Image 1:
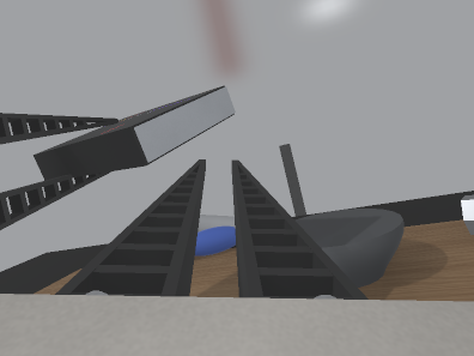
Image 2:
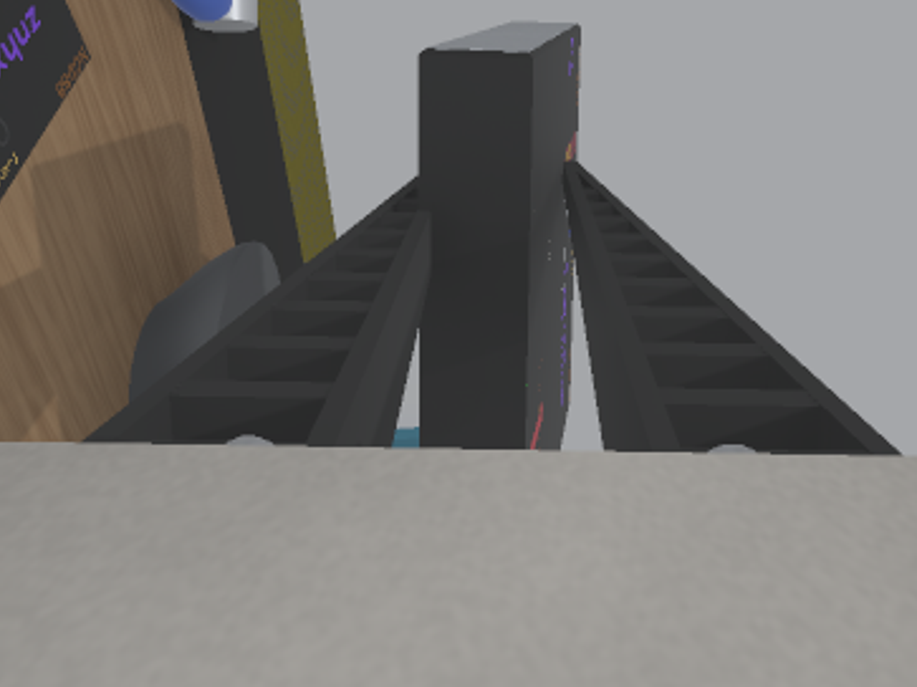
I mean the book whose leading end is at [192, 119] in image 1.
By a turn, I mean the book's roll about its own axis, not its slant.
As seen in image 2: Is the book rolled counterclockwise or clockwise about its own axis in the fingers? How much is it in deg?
11° clockwise
